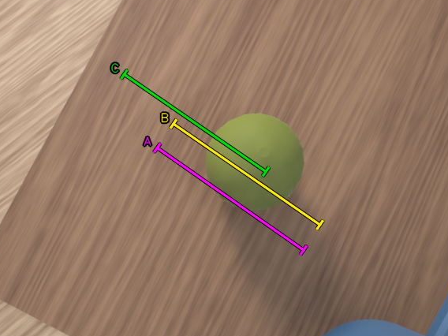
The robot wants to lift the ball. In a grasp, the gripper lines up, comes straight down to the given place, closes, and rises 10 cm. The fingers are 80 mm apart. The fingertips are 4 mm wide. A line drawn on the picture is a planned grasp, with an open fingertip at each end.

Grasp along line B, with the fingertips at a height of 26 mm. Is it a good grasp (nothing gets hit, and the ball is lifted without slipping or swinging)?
Yes
